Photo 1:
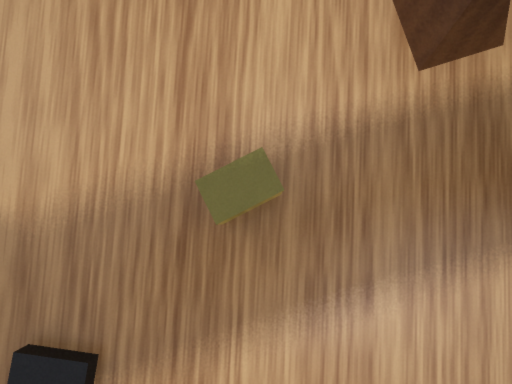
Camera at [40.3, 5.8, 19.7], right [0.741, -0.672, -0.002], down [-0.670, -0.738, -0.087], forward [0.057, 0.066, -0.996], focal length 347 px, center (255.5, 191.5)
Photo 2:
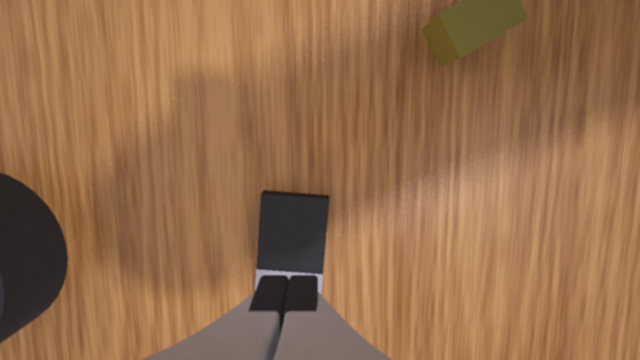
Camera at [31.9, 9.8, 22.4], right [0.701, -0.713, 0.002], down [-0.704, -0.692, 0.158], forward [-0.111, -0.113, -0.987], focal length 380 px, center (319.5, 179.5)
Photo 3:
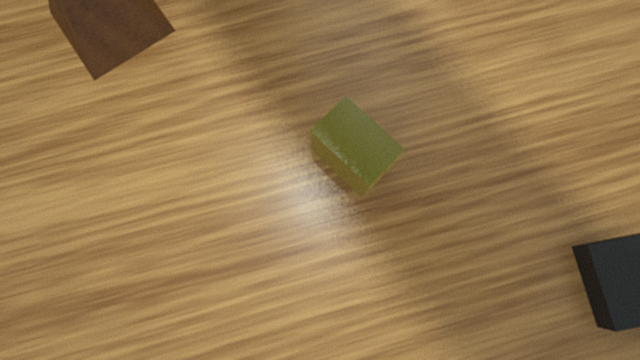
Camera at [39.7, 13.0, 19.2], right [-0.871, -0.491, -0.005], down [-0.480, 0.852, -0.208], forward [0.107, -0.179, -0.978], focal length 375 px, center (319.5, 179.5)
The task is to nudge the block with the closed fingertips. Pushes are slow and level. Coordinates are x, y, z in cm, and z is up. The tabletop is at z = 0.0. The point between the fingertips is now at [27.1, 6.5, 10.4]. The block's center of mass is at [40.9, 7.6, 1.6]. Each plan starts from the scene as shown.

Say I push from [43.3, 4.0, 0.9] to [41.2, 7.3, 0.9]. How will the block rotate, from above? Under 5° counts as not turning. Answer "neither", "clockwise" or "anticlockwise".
anticlockwise

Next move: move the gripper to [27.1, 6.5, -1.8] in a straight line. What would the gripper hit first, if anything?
The paintbrush
